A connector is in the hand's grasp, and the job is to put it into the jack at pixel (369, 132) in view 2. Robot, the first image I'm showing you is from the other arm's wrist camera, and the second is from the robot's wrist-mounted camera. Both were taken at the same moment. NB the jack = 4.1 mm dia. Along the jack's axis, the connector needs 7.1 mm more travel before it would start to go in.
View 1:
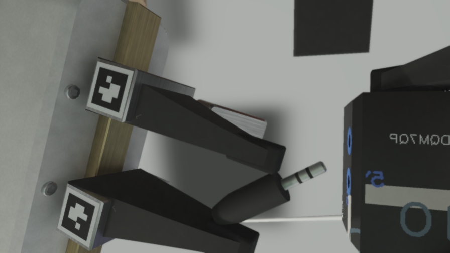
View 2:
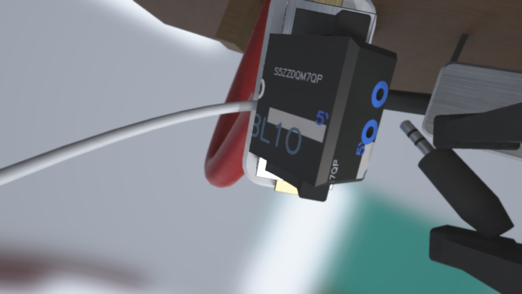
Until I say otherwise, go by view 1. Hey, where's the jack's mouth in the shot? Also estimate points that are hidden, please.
(348, 181)
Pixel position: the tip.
(324, 165)
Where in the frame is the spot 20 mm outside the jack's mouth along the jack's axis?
(280, 176)
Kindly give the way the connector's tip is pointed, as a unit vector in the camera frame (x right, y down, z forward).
[0.81, -0.48, -0.34]
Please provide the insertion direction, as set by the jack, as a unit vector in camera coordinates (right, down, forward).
[0.96, 0.02, -0.29]
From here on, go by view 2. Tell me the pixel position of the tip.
(403, 123)
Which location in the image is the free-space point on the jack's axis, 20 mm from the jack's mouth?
(432, 151)
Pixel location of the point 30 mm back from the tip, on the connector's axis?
(475, 203)
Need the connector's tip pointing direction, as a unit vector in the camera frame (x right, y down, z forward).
[-0.35, -0.73, 0.59]
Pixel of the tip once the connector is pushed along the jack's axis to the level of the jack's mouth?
(383, 118)
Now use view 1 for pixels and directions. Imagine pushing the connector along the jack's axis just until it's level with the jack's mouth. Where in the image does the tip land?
(351, 167)
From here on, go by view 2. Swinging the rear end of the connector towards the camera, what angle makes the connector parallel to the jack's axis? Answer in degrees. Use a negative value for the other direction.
-3
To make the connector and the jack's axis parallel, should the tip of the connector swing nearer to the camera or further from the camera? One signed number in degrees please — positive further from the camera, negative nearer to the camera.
-3
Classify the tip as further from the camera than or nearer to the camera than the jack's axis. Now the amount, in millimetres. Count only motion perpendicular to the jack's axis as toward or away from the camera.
Further, 5.1 mm
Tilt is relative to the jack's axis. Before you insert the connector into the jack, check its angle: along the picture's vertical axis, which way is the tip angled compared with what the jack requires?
Up
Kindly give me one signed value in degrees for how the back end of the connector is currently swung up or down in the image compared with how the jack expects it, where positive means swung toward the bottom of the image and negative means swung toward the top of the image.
+30°
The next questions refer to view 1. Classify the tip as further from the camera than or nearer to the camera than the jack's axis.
Nearer
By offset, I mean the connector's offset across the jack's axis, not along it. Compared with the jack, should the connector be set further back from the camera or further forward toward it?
Further back
